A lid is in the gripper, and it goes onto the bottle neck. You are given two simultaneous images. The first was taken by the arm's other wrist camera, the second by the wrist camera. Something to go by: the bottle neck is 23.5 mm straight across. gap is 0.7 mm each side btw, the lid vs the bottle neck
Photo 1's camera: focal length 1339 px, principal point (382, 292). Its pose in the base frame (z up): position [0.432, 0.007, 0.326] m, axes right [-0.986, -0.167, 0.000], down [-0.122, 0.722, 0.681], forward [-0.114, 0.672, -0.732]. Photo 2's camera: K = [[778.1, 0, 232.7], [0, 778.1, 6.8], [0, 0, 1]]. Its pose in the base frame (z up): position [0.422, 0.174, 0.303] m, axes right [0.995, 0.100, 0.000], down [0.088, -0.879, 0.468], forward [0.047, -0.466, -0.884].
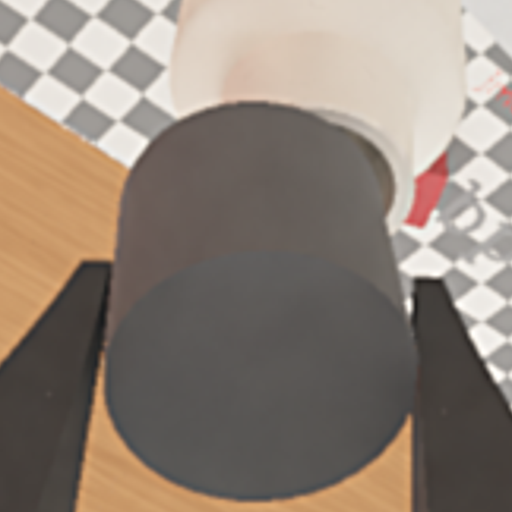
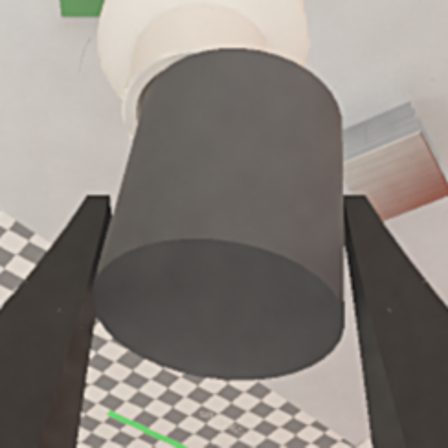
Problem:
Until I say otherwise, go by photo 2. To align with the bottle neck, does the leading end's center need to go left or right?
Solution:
Left
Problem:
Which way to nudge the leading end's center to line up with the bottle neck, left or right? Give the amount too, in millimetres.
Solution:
Left, 7 mm
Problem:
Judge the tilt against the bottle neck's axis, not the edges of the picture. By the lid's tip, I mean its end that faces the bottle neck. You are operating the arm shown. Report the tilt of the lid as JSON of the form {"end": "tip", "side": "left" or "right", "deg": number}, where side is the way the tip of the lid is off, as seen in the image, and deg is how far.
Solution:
{"end": "tip", "side": "right", "deg": 6}
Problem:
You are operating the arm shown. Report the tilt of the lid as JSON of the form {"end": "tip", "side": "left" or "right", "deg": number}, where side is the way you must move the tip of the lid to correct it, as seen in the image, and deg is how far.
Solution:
{"end": "tip", "side": "left", "deg": 6}
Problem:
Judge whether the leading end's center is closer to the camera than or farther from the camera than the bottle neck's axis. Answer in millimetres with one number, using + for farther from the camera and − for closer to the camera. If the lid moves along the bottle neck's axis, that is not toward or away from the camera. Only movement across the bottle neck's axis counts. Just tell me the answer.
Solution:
-2
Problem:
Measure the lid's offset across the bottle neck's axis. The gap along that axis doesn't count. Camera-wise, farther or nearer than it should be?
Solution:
Nearer
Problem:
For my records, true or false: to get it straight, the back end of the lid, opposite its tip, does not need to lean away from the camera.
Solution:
True
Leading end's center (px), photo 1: (252, 218)
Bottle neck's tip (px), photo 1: (312, 188)
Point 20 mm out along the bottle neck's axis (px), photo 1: (304, 308)
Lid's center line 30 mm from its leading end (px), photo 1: (262, 377)
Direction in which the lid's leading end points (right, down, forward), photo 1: [-0.11, -0.55, 0.83]
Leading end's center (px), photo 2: (241, 122)
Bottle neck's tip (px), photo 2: (198, 115)
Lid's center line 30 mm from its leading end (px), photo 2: (217, 307)
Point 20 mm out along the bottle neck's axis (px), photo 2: (192, 205)
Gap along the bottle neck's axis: 4 mm
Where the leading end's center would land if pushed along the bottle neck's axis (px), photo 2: (241, 106)
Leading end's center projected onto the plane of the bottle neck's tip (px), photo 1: (254, 196)
